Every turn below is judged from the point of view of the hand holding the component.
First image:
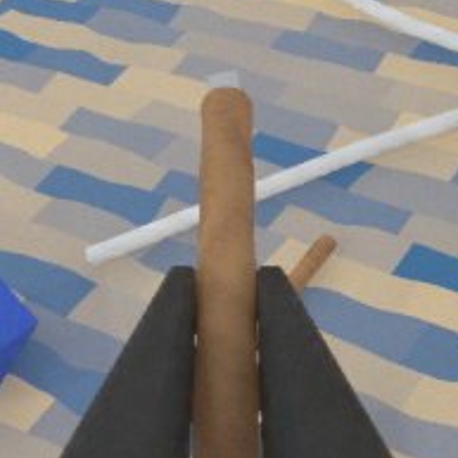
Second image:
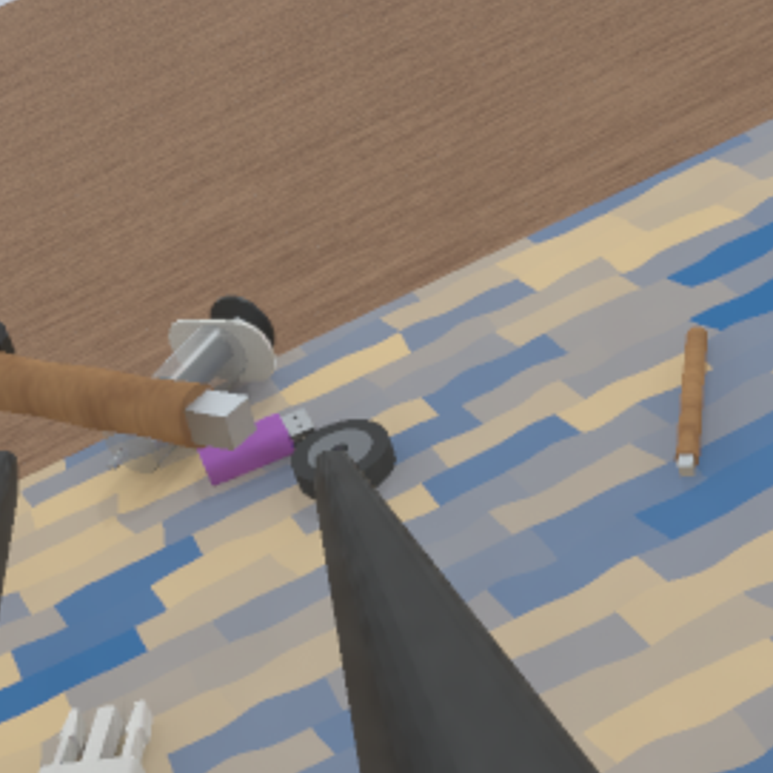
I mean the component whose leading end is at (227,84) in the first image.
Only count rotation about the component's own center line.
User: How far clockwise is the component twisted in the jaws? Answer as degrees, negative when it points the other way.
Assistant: -15

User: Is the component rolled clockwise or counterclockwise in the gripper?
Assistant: counterclockwise
